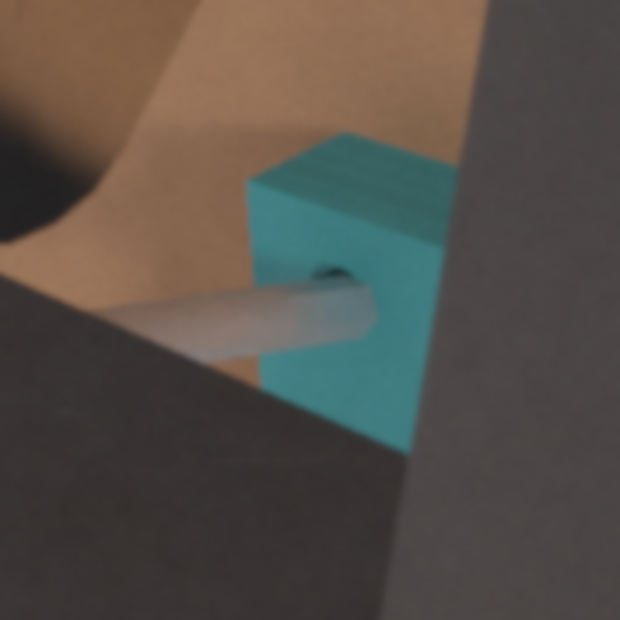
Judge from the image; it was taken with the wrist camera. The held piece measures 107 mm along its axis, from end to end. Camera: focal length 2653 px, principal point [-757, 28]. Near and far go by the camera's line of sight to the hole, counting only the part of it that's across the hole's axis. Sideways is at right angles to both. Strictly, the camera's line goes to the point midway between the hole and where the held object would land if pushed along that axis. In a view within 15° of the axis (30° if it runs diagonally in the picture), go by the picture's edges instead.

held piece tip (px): [355, 306]
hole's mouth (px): [336, 293]
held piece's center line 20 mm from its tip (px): [182, 331]
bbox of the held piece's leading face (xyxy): [330, 276, 380, 336]
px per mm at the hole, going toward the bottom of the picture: 12.3
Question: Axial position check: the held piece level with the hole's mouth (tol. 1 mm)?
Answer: yes
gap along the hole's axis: 1 mm
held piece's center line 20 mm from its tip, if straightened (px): [183, 398]
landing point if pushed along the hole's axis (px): [361, 303]
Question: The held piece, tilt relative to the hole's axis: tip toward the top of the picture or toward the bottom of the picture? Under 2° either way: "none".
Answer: down
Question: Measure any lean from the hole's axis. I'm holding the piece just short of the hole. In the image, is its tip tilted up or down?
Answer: Down
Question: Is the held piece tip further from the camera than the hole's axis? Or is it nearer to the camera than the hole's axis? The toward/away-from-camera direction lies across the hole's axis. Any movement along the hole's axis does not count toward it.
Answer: nearer
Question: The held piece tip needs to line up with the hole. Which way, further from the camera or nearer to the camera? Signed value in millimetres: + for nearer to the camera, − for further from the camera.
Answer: -2
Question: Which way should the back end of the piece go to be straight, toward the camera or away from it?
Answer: Away from the camera, by 10°.
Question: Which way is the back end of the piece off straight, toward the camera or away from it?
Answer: Toward the camera, by 10°.
